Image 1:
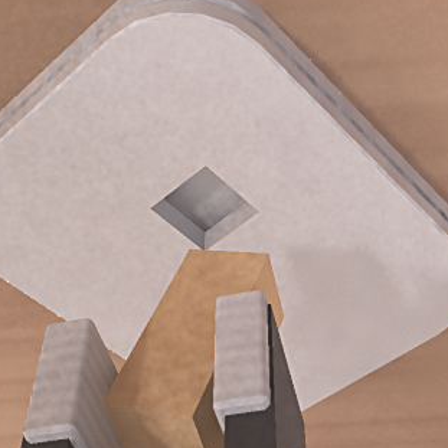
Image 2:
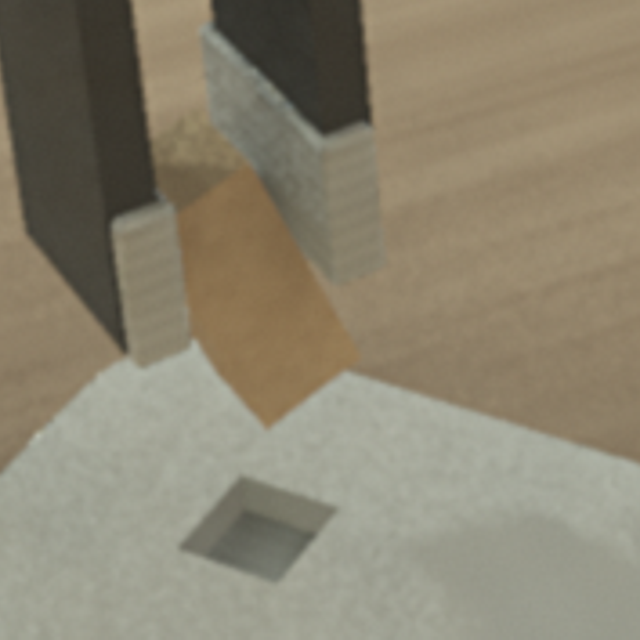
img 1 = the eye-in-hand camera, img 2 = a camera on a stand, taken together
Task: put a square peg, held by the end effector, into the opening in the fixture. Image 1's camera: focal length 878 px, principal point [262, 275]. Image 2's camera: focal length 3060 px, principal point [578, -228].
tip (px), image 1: [237, 283]
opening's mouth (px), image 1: [204, 210]
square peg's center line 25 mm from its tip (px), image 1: [160, 440]
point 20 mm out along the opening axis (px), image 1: [200, 311]
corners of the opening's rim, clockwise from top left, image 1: [150, 208], [205, 165], [259, 212], [204, 251]
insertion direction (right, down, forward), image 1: [-0.02, -0.68, 0.74]
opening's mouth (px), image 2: [258, 528]
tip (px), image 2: [287, 364]
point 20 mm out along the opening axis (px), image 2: [238, 356]
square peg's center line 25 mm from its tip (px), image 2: [173, 174]
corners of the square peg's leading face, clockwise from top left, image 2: [214, 371], [307, 301], [362, 357], [266, 430]
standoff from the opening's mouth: 16.5 mm
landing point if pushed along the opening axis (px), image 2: [302, 504]
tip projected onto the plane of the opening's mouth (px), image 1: [237, 202]
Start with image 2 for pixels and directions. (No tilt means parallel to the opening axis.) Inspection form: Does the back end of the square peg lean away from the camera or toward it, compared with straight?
The back end leans 5° toward the camera.
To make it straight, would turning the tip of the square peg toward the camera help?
Yes
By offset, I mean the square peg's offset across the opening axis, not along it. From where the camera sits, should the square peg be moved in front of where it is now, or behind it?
in front
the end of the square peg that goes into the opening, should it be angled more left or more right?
left
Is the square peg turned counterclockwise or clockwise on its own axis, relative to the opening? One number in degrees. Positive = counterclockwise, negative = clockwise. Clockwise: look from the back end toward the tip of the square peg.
-30
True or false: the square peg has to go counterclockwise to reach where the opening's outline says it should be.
True.
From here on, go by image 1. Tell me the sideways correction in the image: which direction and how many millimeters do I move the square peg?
Left, 4.5 mm
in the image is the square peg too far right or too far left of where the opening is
too far right
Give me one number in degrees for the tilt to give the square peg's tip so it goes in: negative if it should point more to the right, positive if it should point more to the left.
+19°
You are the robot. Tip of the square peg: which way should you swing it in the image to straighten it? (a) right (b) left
b
